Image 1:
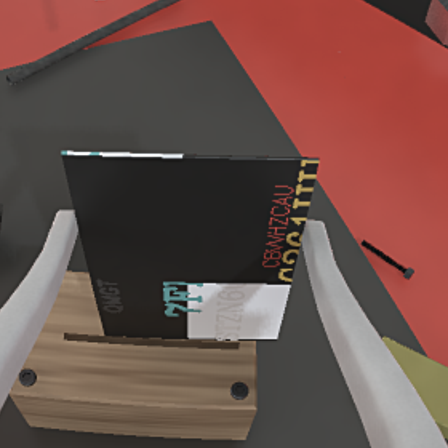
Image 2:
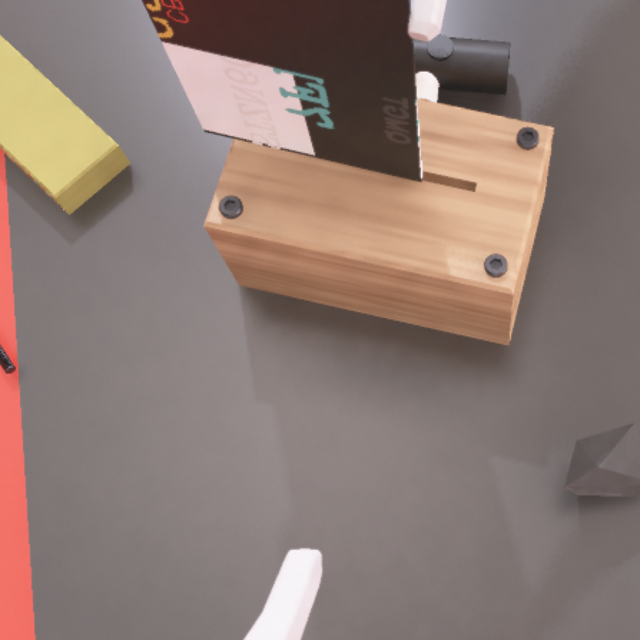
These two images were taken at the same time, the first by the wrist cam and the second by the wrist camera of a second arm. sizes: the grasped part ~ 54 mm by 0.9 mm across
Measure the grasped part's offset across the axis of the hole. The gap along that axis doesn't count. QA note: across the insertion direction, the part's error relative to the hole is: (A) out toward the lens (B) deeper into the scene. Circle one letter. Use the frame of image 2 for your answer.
B
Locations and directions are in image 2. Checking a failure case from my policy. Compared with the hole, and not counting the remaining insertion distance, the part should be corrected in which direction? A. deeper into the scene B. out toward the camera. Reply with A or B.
B
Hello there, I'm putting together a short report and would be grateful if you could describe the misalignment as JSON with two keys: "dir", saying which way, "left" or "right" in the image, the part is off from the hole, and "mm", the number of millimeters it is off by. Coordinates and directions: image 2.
{"dir": "left", "mm": 11}
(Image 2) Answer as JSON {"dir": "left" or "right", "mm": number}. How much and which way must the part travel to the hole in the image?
{"dir": "right", "mm": 11}
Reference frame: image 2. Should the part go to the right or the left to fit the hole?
It should go to the right.
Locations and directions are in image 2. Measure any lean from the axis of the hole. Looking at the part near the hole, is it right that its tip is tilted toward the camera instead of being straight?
No
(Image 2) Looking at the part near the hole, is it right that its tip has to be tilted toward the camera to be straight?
Yes
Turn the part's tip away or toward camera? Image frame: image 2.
toward
